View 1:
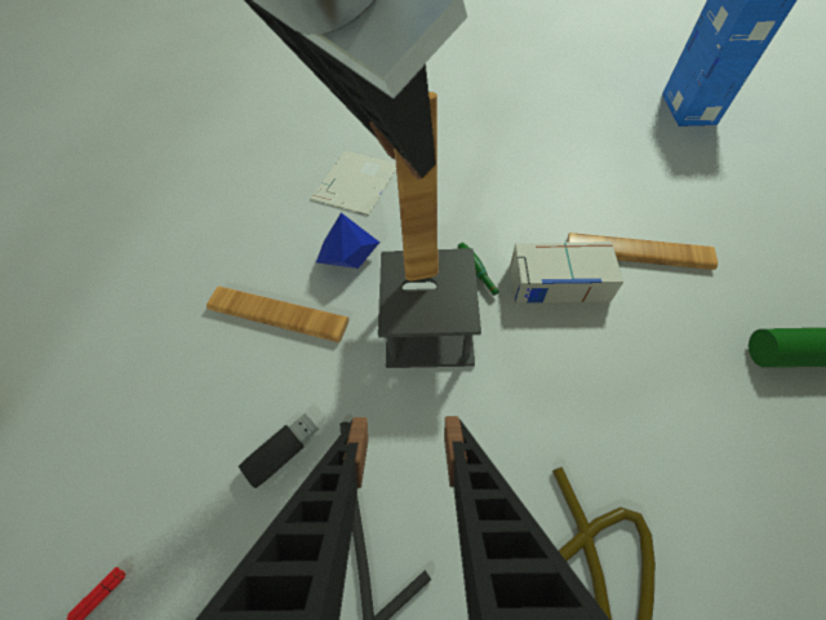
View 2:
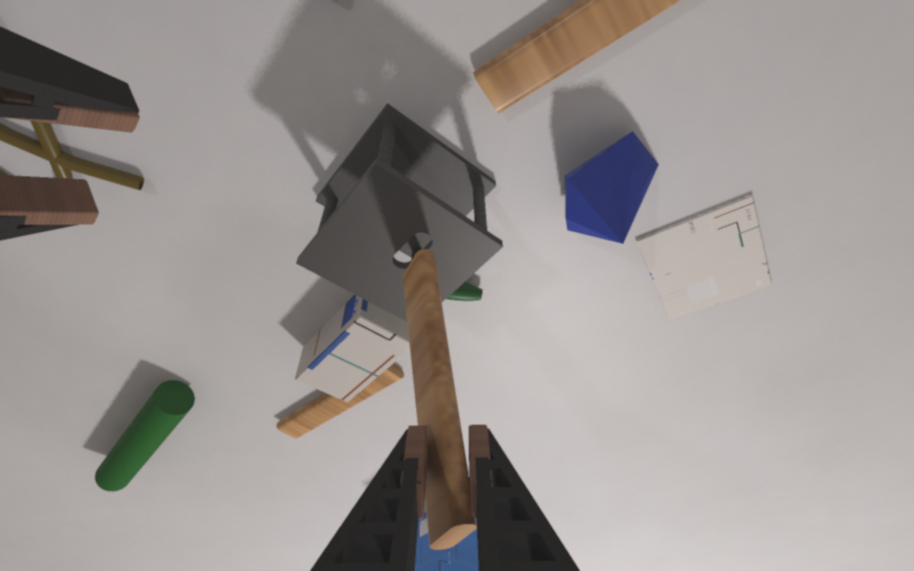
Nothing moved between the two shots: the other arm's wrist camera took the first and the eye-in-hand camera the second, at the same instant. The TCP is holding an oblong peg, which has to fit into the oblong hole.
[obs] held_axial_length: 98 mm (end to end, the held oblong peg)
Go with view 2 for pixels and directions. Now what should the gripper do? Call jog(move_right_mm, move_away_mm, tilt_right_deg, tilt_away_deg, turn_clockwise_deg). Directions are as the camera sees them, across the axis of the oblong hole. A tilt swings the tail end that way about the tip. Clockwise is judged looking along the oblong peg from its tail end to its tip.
jog(-2.6, -3.5, -8, -5, 13)
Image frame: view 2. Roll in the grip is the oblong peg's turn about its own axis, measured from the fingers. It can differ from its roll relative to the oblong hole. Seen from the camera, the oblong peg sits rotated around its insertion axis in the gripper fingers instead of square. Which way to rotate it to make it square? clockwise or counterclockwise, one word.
counterclockwise
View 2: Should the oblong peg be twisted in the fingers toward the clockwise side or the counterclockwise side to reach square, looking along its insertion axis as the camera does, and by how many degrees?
the counterclockwise side, 27 degrees
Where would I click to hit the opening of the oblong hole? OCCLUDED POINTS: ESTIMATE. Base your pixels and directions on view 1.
(419, 284)
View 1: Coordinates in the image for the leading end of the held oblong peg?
(421, 274)
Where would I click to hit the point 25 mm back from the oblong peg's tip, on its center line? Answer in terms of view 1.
(420, 240)
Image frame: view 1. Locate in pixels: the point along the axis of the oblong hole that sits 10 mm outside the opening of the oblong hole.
(418, 274)
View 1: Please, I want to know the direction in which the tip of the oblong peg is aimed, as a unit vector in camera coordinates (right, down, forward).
[0.05, 0.65, 0.76]
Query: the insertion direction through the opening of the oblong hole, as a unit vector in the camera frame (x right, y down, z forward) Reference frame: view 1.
[0.05, 0.52, 0.86]
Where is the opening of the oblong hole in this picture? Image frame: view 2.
(412, 251)
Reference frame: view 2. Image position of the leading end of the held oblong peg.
(418, 266)
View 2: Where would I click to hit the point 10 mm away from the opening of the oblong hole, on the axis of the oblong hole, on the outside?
(411, 268)
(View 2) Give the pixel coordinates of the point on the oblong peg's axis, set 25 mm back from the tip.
(424, 318)
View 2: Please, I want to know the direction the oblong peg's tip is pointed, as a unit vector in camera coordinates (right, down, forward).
[-0.14, -0.74, 0.65]
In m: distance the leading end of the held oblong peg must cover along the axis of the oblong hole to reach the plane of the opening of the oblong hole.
0.0045 m
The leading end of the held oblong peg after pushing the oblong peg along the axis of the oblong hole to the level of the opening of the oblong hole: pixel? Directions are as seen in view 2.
(418, 258)
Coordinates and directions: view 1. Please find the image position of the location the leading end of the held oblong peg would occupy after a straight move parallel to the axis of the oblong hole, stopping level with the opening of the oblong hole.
(421, 278)
